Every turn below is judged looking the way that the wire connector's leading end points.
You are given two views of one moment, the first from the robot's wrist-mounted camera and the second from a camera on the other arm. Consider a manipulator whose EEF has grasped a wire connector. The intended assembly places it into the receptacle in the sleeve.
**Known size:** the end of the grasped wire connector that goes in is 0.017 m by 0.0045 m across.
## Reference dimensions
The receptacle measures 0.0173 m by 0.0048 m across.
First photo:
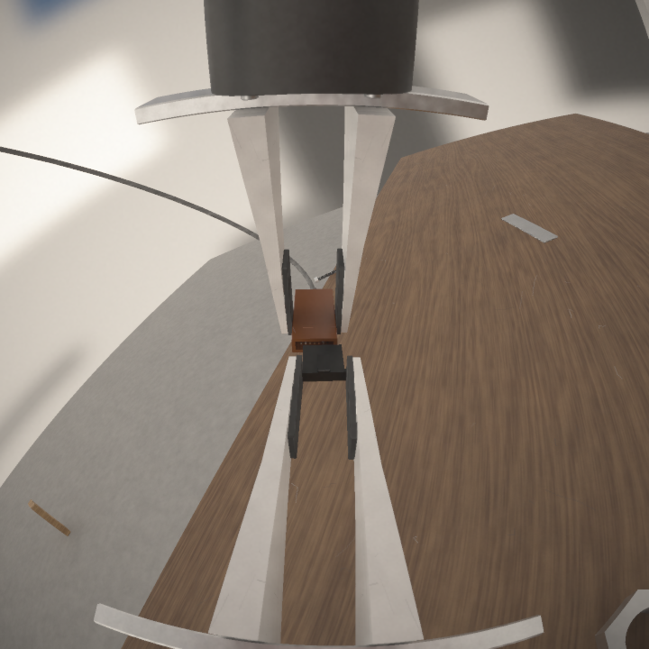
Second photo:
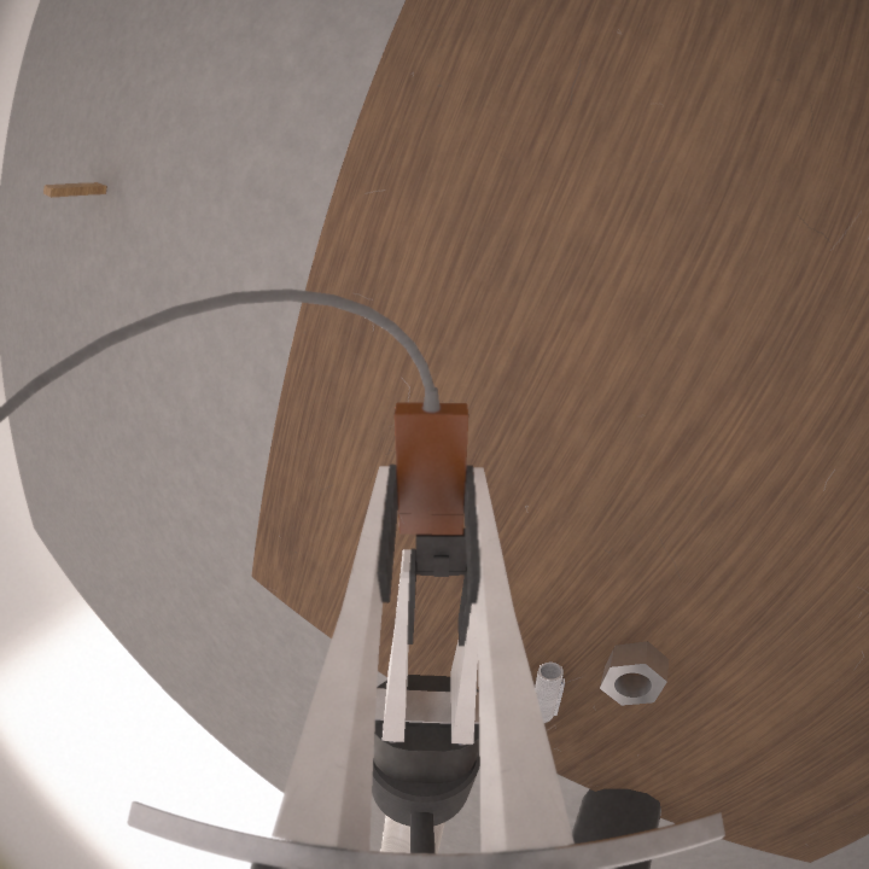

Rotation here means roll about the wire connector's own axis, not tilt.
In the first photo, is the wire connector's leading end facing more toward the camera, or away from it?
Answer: Away

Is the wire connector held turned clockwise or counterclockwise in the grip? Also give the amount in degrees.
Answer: 0°
